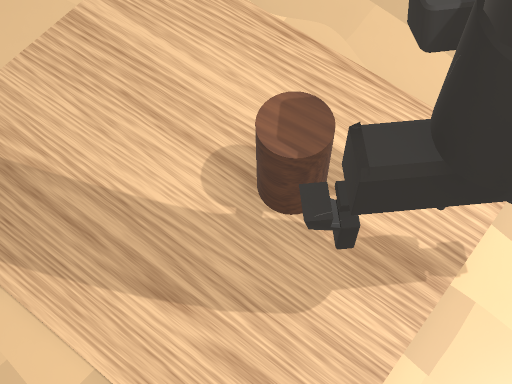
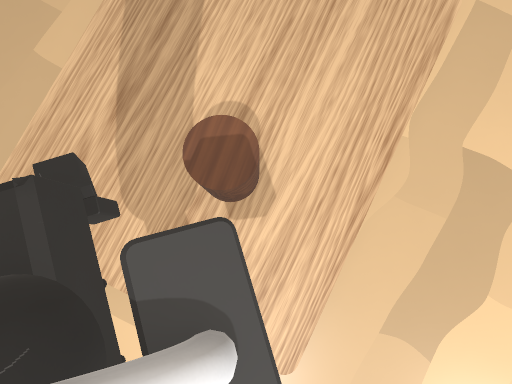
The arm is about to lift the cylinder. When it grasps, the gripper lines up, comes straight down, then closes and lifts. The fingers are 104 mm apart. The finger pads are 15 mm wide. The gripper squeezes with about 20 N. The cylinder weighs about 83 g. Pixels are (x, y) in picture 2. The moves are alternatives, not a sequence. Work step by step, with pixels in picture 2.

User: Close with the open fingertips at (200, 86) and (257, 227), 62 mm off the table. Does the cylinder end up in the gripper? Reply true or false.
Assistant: Way in: clear.
The fingers overlap it by 14 mm from their tips.
Width at the pads: 48 mm
Once gripped, the pads press on it head-on.
Weight: about 83 g
Center of mass: (226, 164), 4 mm horizontally from the middle of where it's gripped
The pads can hold that.
Answer: true

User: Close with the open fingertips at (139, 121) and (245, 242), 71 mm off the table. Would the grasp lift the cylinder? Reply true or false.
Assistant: Way in: clear.
The fingers overlap it by 5 mm from their tips.
They meet a corner or a slope.
That's too steep for friction to hold.
Answer: false

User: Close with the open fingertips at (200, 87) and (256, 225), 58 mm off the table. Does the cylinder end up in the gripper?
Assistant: Way in: clear.
The fingers overlap it by 18 mm from their tips.
Width at the pads: 48 mm
Once gripped, the pads press on it head-on.
Weight: about 83 g
Center of mass: (226, 164), 3 mm horizontally from the middle of where it's gripped
The pads can hold that.
Answer: Yes

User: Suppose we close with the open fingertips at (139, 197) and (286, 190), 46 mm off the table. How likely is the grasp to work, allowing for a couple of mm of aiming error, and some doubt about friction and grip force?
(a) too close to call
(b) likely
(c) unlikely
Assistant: Way in: clear.
The fingers overlap it by 30 mm from their tips.
They meet a corner or a slope.
That's too steep for friction to hold.
Answer: c

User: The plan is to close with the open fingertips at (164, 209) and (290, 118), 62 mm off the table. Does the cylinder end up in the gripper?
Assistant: Way in: clear.
The fingers overlap it by 14 mm from their tips.
Width at the pads: 48 mm
Once gripped, the pads press on it head-on.
Weight: about 83 g
Center of mass: (226, 164), 6 mm horizontally from the middle of where it's gripped
The pads can hold that.
Answer: Yes.

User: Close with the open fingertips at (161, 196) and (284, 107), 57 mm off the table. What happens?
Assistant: Way in: clear.
The fingers overlap it by 18 mm from their tips.
Width at the pads: 48 mm
Once gripped, the pads press on it head-on.
Weight: about 83 g
Center of mass: (226, 164), 4 mm horizontally from the middle of where it's gripped
The pads can hold that.
Answer: It's held firmly, and lifts cleanly.

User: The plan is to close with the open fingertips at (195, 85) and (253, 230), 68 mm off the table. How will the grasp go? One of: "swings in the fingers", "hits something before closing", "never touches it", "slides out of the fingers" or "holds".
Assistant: Way in: clear.
The fingers overlap it by 8 mm from their tips.
Width at the pads: 48 mm
Once gripped, the pads press on it head-on.
Weight: about 83 g
Center of mass: (226, 164), 1 mm horizontally from the middle of where it's gripped
The pads can hold that.
Answer: holds

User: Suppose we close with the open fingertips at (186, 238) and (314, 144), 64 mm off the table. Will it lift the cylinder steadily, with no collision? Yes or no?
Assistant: Way in: clear.
The fingers overlap it by 12 mm from their tips.
They meet a corner or a slope.
That's too steep for friction to hold.
Answer: No
